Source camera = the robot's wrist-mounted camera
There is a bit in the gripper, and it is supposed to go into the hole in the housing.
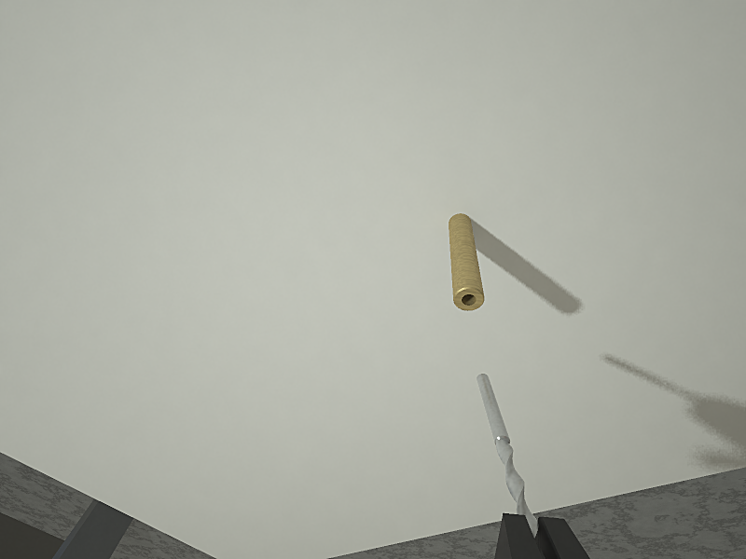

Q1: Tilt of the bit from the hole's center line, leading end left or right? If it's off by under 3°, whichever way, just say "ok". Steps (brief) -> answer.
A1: Leading end at (482, 378)
30 mm back along its center line: (508, 461)
If it were straight, that would be at (496, 484)
The difference has a component of 14.8 px right
At about 4.87 px/mm, that's 14.8 / 4.87 = 3.0 mm
Its back end leans asin(3.0 / 30) = 6° that way, so its leading end points left
=> Left
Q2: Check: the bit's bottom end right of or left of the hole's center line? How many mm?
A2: 1.1 mm right
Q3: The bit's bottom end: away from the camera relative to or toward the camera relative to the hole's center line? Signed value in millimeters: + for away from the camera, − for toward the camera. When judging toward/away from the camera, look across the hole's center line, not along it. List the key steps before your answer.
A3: Leading end at (482, 378), hole at (468, 299)
Gap along the axis ≈ 17.3 mm
Pushed straight in, it lands at (476, 335)
Its miss has a component of 36.4 px away from the camera
Scale that way ≈ 2.46 px/mm
Offset = 36.4 / 2.46 = 14.8 mm
=> +14.8
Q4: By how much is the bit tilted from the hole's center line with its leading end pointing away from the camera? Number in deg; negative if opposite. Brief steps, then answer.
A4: If it were straight, the bit would be seen about 49° from end-on
It's seen about 35° from end-on
Its back end leans 49 - 35 = 14° toward the camera, so its leading end points away from the camera
=> +14
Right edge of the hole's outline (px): (476, 299)
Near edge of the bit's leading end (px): (481, 372)
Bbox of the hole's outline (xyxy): [461, 294, 476, 305]
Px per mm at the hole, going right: 3.4
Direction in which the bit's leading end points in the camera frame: [0.09, -0.34, 0.94]
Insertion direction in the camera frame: [0.13, -0.57, 0.81]
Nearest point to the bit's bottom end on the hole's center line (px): (473, 340)
